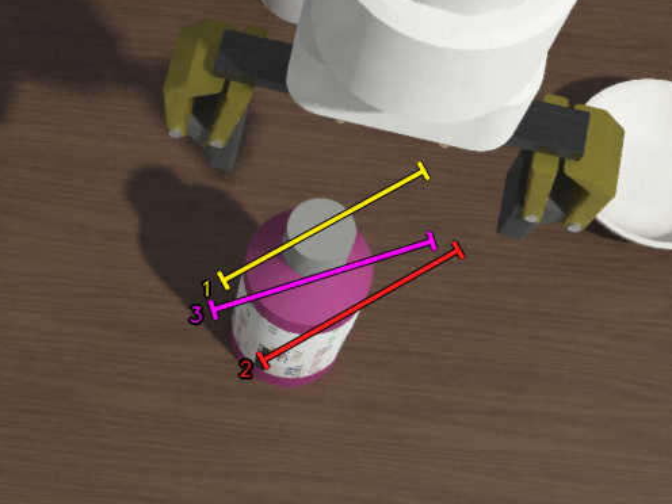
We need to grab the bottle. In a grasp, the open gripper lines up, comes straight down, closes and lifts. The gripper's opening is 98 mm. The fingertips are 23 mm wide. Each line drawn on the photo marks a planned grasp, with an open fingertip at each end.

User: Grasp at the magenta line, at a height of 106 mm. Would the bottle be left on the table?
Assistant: No
